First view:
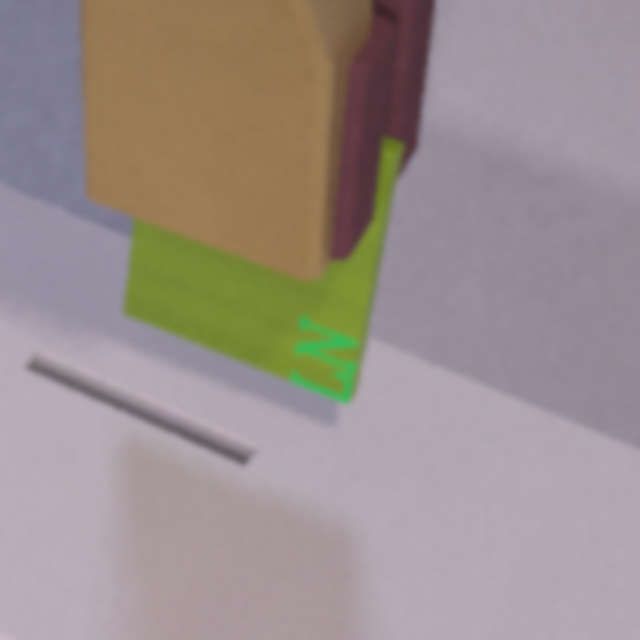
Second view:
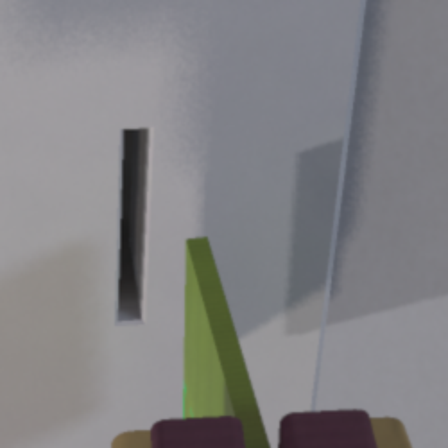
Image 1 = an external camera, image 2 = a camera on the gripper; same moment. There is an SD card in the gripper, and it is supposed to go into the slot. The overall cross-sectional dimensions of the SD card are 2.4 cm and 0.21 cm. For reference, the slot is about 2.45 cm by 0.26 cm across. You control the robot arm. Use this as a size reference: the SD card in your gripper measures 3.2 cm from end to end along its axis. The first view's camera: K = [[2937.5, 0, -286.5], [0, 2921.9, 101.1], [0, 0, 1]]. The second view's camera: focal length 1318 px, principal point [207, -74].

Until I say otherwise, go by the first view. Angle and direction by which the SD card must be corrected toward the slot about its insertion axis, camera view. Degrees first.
2° clockwise

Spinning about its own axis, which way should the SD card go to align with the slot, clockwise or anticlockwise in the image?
It should go clockwise.

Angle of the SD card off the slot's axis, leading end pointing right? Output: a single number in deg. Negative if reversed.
-1

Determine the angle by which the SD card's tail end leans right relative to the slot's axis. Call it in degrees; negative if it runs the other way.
+1

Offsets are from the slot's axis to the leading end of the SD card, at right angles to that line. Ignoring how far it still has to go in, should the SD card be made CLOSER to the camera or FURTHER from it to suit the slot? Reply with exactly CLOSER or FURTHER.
CLOSER

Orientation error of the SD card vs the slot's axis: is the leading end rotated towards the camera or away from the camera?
towards

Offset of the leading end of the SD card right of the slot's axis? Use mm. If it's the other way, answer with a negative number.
+9.0

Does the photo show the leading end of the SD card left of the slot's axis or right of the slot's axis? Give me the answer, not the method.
right

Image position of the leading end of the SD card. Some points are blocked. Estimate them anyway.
[237, 354]

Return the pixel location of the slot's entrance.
[139, 405]

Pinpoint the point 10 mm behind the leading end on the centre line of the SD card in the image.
[248, 279]

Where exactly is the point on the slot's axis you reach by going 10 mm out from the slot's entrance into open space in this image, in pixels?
[145, 336]

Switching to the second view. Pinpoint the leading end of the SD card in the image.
[194, 330]

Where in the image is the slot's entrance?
[133, 230]

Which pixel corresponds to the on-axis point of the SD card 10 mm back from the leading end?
[214, 408]

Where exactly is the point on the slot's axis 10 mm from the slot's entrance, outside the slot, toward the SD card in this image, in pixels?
[145, 300]

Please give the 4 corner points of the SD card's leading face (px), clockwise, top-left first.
[185, 237], [207, 235], [202, 415], [182, 418]

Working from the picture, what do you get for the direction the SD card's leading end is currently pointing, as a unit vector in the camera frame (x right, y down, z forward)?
[-0.20, -0.45, 0.87]

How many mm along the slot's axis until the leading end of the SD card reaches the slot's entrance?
6.7 mm

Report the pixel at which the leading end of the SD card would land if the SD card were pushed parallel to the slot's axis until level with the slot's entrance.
[184, 283]

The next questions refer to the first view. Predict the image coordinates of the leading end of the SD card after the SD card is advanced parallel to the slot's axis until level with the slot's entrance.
[232, 400]
